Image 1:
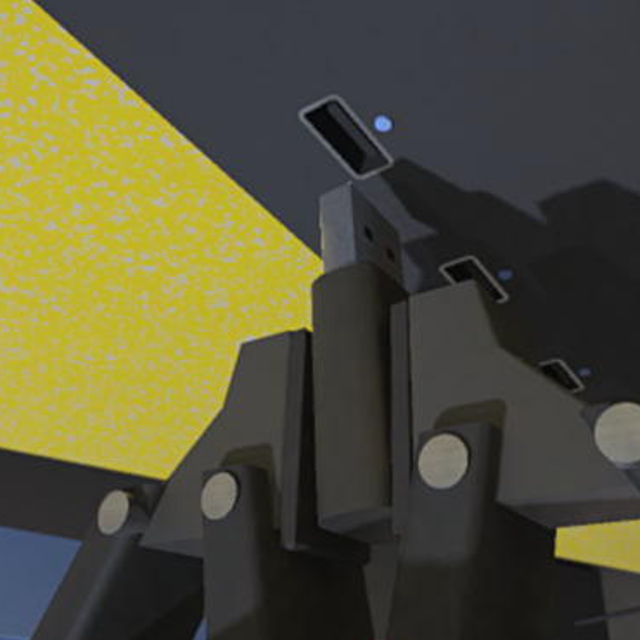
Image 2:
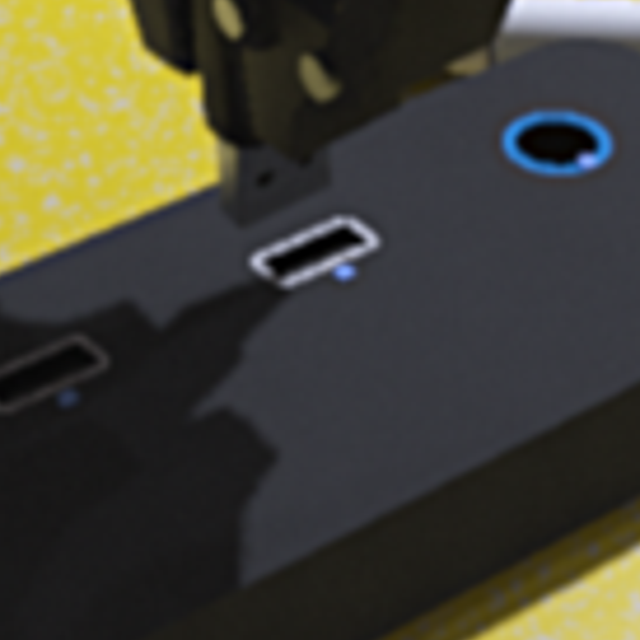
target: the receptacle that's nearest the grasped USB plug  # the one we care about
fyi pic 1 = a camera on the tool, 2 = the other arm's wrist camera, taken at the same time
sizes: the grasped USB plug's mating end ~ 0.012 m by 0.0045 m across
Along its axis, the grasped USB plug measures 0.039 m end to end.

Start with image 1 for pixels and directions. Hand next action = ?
Tilt the grasped USB plug's back end 6° left and 3° to the near side, pivoting on its tip. Turn it 2° counterclockwise, as seen from its back end. Shift the grasped USB plug 2 mm left and 4 mm to the near side. Then push it straight in.

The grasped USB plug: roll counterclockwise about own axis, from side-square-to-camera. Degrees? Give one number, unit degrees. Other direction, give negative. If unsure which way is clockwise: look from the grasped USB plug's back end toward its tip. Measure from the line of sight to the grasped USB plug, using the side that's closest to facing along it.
+29
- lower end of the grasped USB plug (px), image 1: (360, 213)
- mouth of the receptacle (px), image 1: (347, 139)
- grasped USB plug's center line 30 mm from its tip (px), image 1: (378, 439)
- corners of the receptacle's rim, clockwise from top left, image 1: (301, 114), (335, 97), (390, 162), (358, 176)
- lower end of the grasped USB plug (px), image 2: (276, 198)
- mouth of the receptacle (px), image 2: (315, 251)
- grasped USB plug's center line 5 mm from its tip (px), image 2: (274, 163)
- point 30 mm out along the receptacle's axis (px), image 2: (316, 19)
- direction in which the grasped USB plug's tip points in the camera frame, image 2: [0.04, 0.87, 0.50]
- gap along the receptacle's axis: 9 mm
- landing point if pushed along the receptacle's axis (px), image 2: (276, 263)
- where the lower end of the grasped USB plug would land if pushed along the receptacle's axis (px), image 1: (363, 165)

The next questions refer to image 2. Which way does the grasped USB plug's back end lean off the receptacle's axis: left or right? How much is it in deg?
left, 3°

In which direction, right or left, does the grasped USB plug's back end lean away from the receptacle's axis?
left

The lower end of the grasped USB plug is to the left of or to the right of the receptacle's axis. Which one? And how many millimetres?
left, 4 mm

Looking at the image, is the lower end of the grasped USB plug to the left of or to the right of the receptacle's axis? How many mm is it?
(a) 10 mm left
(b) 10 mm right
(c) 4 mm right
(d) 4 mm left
d
